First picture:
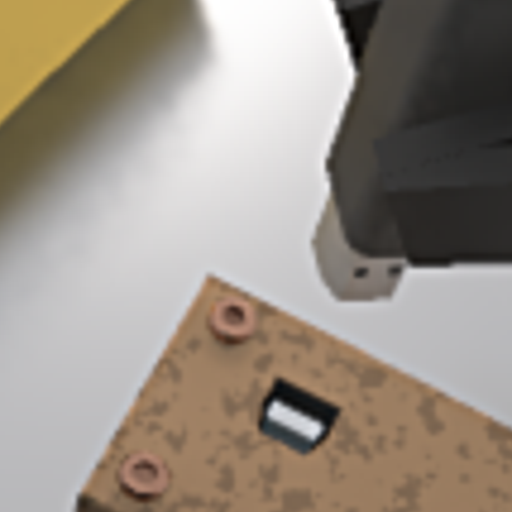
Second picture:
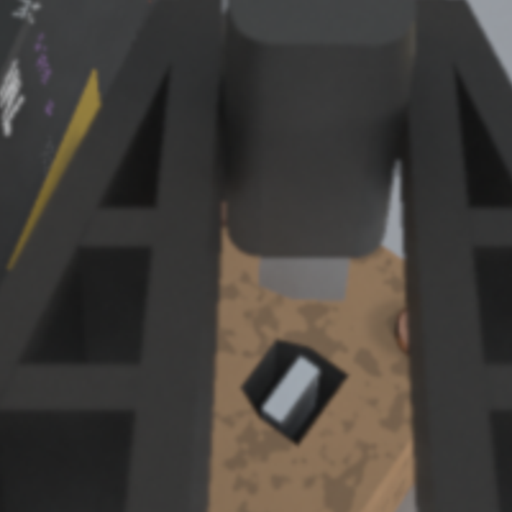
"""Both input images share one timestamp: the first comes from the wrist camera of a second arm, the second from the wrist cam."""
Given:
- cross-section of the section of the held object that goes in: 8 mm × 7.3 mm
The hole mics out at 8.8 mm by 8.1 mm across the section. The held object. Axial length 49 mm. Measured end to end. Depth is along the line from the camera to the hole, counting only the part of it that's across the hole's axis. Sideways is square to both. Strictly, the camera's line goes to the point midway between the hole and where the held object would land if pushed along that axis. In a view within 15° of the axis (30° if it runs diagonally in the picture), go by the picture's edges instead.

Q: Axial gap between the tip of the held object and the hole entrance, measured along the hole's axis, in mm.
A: 32 mm
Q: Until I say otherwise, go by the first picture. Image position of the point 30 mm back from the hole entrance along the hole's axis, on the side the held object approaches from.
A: (357, 282)
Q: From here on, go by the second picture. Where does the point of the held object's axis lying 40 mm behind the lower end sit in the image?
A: (318, 37)
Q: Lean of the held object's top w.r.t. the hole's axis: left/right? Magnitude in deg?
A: 0.0°
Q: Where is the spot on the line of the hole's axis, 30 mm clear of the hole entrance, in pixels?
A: (299, 272)
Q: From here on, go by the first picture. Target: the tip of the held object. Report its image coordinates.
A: (355, 271)
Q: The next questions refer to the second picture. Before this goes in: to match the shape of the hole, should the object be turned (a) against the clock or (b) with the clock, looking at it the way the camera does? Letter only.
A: b
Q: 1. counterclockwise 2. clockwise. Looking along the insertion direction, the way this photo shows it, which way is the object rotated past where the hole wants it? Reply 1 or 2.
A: 1
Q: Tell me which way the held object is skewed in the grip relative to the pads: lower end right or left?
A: left
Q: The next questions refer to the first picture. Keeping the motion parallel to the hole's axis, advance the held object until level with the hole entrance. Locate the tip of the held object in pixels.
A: (290, 417)
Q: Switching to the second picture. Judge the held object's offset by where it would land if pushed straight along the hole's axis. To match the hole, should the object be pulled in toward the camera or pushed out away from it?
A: Pulled in
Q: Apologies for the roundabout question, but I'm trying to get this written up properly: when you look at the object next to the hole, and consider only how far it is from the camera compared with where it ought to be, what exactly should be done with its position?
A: Move it closer to the camera
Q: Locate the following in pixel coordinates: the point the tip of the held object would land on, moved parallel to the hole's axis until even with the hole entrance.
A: (292, 380)
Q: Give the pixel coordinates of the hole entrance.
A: (291, 386)
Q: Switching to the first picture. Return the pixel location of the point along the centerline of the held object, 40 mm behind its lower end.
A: (468, 6)
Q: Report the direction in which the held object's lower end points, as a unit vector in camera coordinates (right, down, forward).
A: [-0.04, 0.42, 0.91]
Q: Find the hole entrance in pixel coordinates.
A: (296, 417)
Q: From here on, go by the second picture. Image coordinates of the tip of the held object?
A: (301, 256)
